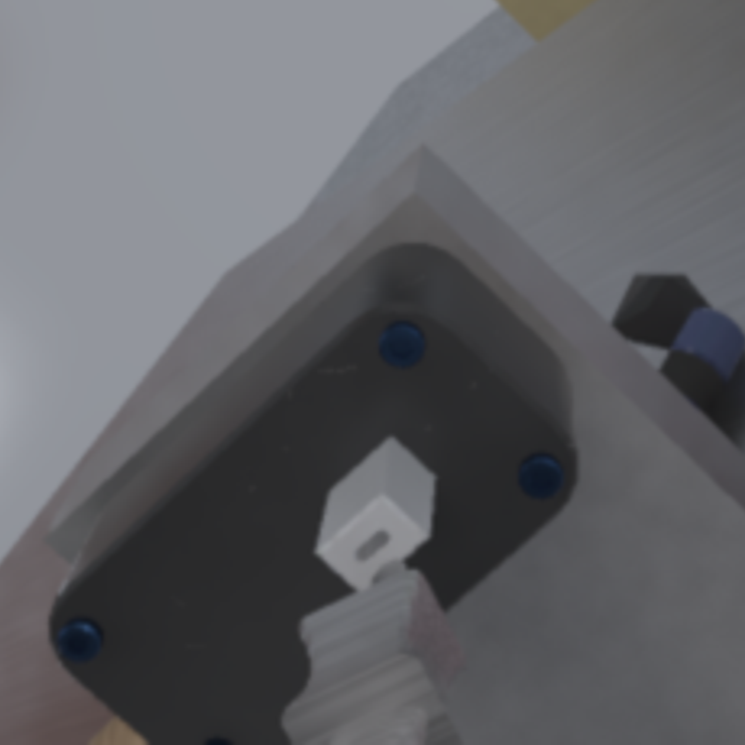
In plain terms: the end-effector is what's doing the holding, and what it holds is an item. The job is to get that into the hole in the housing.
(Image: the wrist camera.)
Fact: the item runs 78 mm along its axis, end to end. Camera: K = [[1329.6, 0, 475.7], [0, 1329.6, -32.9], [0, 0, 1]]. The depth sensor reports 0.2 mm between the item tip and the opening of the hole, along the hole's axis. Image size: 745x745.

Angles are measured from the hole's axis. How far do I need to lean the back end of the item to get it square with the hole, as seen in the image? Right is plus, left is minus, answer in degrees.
-2°
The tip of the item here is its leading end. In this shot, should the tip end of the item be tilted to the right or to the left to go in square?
It should be tilted to the right.
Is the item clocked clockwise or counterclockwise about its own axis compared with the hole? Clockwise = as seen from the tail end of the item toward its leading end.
Clockwise
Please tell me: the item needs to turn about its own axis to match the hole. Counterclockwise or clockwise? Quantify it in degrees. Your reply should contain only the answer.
Counterclockwise, 18 deg
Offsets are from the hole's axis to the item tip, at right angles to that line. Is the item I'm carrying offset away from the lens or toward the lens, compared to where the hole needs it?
It's offset away from the lens.
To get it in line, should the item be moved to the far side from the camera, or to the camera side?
To the camera side, 1.6 mm.
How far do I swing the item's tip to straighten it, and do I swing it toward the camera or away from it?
4°, toward the camera
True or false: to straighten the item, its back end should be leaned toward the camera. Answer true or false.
false
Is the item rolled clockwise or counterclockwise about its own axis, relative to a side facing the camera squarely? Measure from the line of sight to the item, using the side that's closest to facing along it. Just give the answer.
Counterclockwise
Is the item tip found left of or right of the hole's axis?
Right
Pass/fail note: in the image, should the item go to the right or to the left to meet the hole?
To the left
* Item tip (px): [390, 564]
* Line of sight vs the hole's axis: 34 deg
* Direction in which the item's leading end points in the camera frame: [-0.01, -0.12, 0.99]
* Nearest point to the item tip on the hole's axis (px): [371, 548]
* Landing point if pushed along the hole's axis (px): [390, 563]
